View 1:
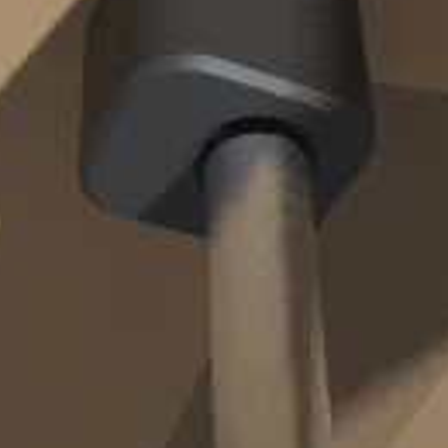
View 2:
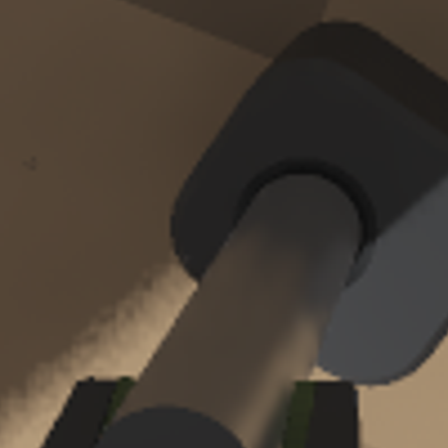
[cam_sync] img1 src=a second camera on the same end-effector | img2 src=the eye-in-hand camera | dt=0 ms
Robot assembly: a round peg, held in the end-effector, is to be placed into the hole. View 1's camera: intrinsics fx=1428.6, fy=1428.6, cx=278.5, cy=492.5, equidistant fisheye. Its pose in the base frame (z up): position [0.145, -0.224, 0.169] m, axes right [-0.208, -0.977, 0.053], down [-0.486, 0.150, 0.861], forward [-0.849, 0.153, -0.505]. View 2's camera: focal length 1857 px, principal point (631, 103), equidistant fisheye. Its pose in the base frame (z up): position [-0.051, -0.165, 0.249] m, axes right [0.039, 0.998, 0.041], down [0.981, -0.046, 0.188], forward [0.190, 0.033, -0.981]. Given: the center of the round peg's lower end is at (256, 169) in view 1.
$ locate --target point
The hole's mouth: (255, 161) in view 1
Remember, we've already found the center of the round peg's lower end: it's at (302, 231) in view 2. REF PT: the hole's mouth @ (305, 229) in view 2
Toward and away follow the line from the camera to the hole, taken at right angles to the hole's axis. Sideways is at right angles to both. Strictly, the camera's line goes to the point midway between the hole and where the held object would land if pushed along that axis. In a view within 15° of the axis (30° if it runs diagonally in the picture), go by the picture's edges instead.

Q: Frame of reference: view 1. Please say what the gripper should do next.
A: It's lined up and straight, so push it straight in.

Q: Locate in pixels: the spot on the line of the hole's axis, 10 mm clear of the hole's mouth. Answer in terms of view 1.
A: (258, 215)

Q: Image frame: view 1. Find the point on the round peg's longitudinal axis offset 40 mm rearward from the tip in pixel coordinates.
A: (271, 411)

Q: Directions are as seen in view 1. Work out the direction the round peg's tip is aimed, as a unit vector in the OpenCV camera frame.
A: [-0.05, -0.86, 0.51]

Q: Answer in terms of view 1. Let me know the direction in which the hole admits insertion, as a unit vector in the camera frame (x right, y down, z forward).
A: [-0.05, -0.86, 0.51]

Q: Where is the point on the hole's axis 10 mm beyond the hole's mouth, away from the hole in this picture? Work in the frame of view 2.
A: (293, 251)

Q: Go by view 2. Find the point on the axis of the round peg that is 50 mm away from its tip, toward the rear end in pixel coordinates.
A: (234, 365)

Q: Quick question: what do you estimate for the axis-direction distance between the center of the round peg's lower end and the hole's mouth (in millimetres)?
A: 1.4 mm

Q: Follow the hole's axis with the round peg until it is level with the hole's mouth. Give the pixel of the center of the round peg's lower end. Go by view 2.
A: (304, 228)

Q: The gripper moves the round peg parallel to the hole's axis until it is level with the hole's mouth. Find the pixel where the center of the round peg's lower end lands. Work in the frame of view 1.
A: (256, 162)
